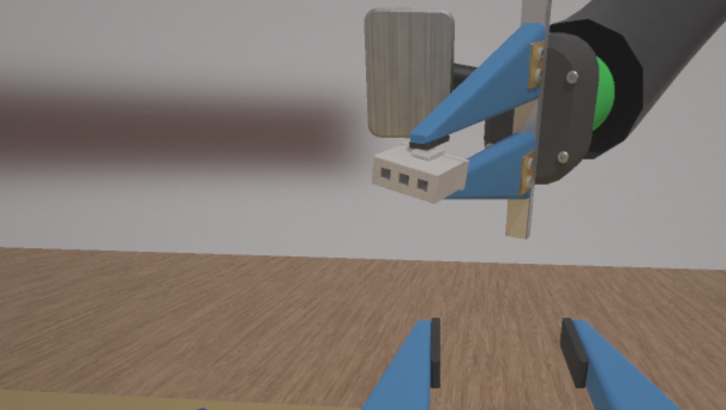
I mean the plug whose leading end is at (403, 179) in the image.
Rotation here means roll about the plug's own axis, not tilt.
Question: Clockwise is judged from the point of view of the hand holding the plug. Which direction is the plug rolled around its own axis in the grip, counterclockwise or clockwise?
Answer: counterclockwise
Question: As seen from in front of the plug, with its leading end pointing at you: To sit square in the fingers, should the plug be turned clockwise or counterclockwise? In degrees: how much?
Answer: counterclockwise, 8 degrees
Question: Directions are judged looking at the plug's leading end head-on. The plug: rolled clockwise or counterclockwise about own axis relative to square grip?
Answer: clockwise
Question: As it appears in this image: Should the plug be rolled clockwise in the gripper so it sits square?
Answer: no
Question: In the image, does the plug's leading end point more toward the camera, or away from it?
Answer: toward
